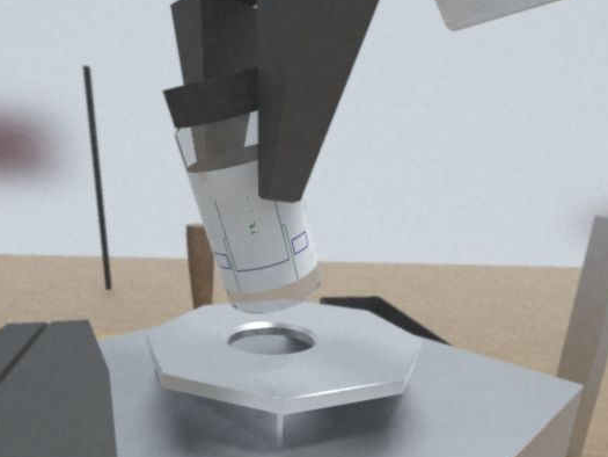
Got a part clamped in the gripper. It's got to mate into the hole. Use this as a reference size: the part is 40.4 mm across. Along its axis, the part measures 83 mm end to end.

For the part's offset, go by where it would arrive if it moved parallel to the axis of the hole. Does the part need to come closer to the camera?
No.
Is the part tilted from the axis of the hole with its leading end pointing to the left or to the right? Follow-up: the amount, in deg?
15° right
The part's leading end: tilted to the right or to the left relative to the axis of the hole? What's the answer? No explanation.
Right
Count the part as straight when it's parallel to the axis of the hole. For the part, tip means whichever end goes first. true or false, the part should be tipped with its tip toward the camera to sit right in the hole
true
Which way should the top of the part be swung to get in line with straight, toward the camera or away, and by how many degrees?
Away from the camera, 10°
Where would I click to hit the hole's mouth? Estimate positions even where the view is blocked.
[271, 337]
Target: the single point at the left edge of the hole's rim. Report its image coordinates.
[227, 336]
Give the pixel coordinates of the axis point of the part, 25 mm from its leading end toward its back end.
[261, 237]
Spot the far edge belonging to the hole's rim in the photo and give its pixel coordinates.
[271, 323]
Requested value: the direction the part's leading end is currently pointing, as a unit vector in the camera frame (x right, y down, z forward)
[0.21, 0.84, 0.51]
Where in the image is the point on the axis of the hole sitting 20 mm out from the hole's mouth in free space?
[272, 297]
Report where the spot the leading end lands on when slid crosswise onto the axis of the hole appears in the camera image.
[272, 280]
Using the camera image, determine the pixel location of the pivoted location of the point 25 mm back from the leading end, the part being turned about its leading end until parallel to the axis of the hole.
[277, 233]
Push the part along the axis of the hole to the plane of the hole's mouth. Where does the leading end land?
[274, 354]
